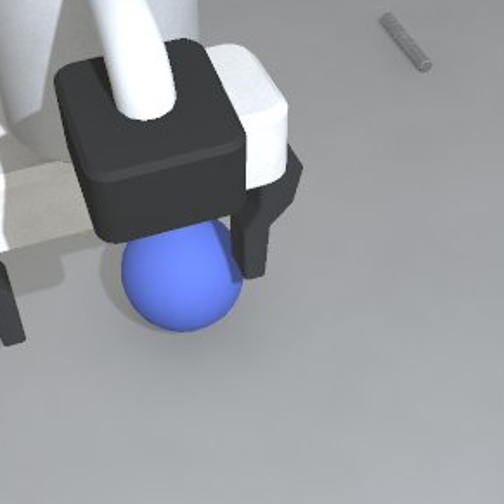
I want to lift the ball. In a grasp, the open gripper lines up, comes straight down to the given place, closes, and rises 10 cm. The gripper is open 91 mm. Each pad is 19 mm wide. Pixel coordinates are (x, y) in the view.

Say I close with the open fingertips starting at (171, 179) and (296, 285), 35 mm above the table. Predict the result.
It slips out as the fingers close.
